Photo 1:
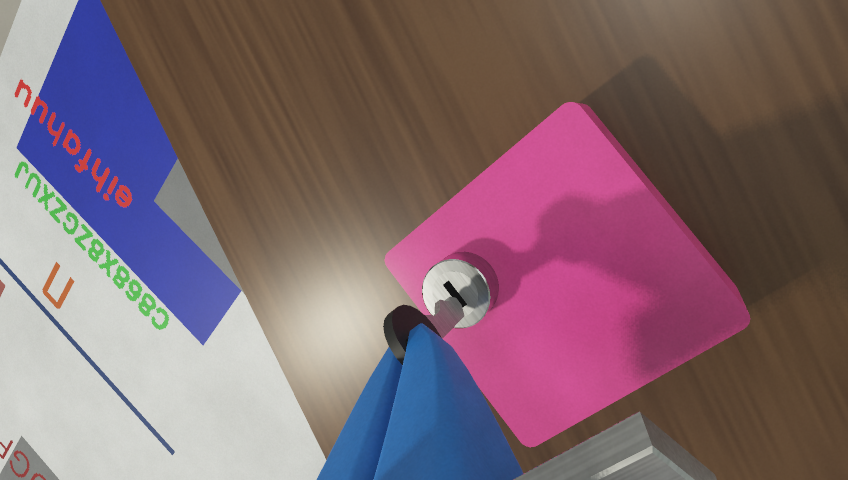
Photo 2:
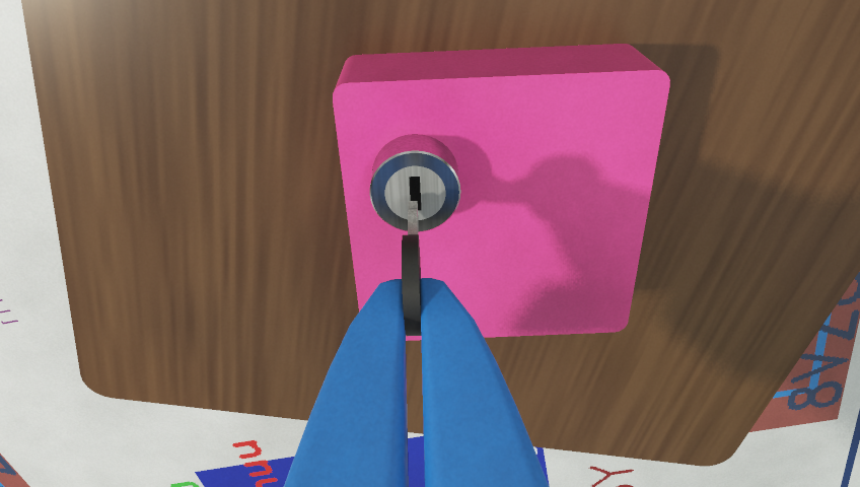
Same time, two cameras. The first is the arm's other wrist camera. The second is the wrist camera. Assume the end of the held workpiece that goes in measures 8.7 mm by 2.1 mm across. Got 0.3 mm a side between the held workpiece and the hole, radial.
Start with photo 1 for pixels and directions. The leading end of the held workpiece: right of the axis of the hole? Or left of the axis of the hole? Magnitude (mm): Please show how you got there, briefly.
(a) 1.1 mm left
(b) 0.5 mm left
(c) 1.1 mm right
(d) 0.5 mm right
Tip at (456, 303), hole at (454, 294)
Gap along the axis ≈ 1.8 mm
Pushed straight in, it lands at (458, 301)
Its miss has a component of 3.3 px right
Scale that way ≈ 3.12 px/mm
Offset = 3.3 / 3.12 = 1.1 mm
Answer: c
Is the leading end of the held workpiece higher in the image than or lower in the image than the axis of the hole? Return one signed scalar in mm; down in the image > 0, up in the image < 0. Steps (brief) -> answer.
Tip at (456, 303), hole at (454, 294)
Gap along the axis ≈ 1.8 mm
Pushed straight in, it lands at (458, 301)
Its miss has a component of 6.5 px down in the image
Scale that way ≈ 3.12 px/mm
Offset = 6.5 / 3.12 = 2.1 mm
Answer: +2.1
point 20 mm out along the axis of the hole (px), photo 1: (432, 314)
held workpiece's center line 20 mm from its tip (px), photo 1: (433, 324)
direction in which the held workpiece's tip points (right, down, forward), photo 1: [0.36, -0.19, 0.91]
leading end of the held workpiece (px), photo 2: (413, 205)
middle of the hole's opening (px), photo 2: (415, 193)
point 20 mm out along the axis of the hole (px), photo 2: (415, 236)
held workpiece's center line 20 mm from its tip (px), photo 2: (412, 250)
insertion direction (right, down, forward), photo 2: [-0.02, -0.53, 0.85]
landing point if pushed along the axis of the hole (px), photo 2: (413, 202)
